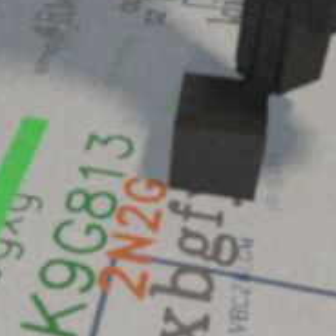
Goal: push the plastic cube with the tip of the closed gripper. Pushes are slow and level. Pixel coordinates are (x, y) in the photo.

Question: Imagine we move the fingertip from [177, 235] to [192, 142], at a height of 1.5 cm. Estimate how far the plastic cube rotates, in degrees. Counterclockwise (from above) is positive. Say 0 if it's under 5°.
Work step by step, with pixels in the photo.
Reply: In the photo, it goes mostly up.
The center of mass is at [218, 135]. Projected to the push's height, it's at [219, 125].
The push's line passes left of the center of mass.
Pushing up, left of the center of mass, turns it clockwise.
Answer: -45
